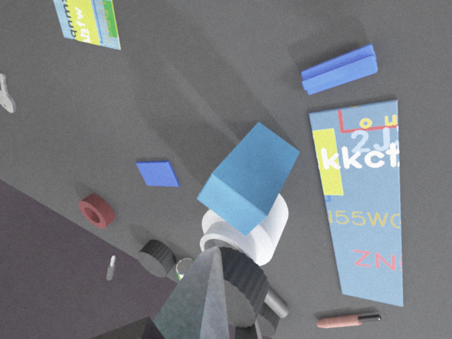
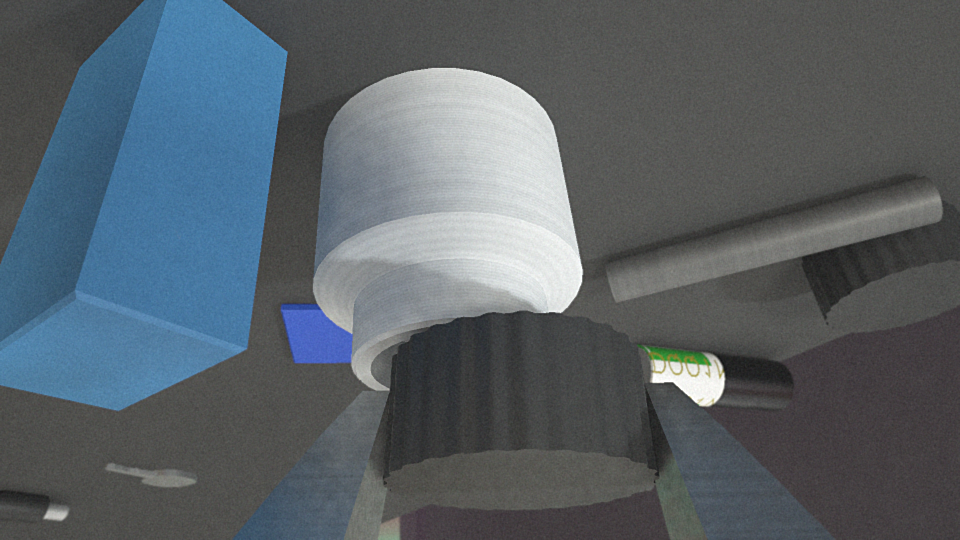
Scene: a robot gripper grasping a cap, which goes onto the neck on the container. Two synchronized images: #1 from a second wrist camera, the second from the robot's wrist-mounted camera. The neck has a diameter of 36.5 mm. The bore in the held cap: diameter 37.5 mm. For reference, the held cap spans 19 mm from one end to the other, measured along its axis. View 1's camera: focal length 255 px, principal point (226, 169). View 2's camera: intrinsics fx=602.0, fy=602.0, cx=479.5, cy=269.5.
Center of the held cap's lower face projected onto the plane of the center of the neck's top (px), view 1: (238, 269)
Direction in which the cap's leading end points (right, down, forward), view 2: [-0.01, -0.85, 0.52]
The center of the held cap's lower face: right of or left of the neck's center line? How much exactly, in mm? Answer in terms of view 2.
11 mm right
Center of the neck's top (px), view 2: (454, 367)
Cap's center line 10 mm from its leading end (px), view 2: (517, 425)
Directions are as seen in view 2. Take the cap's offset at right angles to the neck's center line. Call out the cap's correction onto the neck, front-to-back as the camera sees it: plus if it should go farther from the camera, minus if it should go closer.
+5 mm
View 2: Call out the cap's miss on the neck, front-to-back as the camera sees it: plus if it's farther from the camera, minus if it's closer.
-5 mm
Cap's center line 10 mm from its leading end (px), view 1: (228, 286)
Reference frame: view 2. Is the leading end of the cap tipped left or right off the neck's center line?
Right
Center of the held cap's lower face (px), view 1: (236, 273)
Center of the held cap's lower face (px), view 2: (514, 367)
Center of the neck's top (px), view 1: (224, 256)
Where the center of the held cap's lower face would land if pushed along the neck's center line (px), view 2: (513, 351)
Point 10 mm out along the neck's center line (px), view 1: (217, 269)
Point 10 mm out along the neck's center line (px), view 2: (457, 422)
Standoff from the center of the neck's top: 3 mm
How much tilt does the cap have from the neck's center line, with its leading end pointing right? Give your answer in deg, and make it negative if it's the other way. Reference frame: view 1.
3
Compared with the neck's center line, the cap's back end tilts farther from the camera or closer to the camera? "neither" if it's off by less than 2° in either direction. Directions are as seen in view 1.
Closer
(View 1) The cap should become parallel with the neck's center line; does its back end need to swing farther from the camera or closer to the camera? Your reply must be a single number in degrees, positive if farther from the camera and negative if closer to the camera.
3
